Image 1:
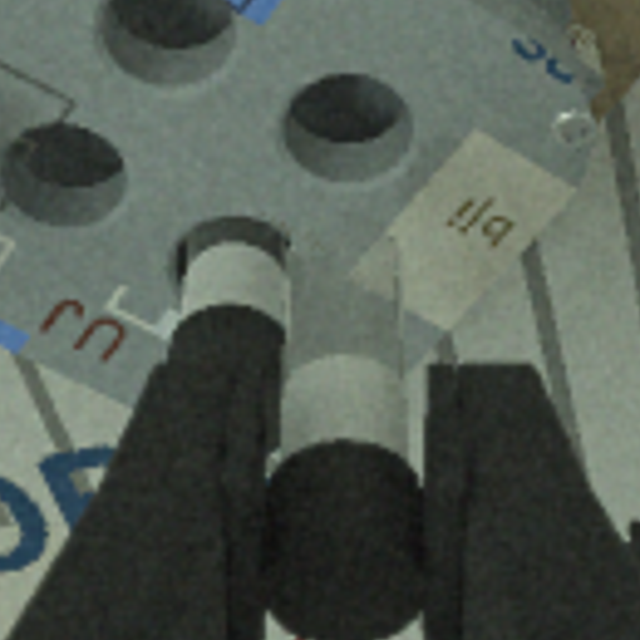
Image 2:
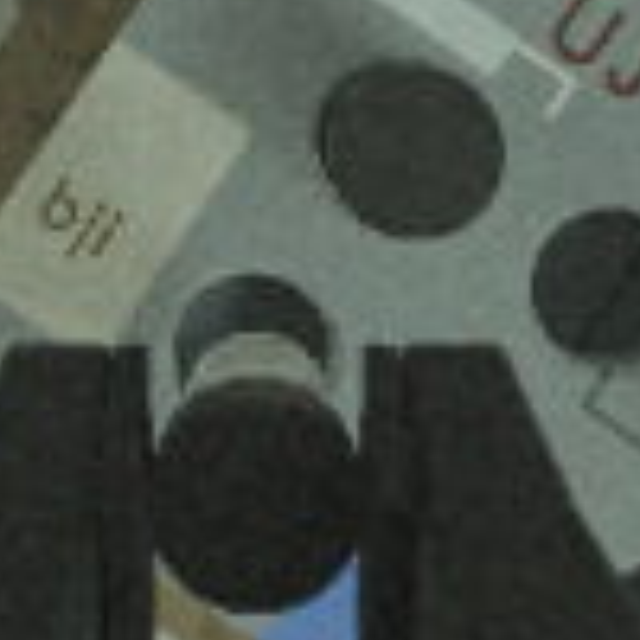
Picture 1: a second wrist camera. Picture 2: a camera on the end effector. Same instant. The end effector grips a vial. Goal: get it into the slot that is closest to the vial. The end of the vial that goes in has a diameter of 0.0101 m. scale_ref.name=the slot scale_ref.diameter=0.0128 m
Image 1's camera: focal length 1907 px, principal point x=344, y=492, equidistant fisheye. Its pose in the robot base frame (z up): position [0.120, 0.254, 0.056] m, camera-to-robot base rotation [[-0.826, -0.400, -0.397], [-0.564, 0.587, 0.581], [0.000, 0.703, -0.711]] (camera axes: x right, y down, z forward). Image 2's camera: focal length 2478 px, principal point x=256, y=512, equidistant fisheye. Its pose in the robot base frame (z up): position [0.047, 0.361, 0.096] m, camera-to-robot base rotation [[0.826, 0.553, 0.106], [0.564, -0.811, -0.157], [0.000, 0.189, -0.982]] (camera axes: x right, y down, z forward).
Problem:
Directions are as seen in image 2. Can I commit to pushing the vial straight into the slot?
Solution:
Yes. It's lined up and straight, so slide it straight in.
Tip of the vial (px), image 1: x=344, y=253
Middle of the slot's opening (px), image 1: x=348, y=134
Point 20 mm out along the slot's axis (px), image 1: x=348, y=259
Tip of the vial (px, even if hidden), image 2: x=256, y=400
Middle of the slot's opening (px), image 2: x=251, y=354
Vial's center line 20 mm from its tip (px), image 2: x=256, y=446
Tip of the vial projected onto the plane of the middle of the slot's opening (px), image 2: x=256, y=363
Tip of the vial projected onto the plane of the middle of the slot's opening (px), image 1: x=344, y=128
